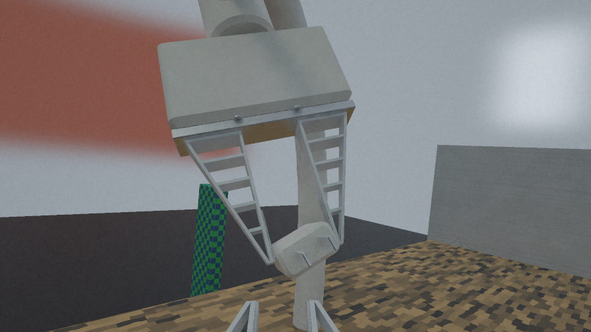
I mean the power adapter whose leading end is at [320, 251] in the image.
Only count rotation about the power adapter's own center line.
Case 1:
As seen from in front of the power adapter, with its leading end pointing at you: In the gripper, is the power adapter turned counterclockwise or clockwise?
counterclockwise
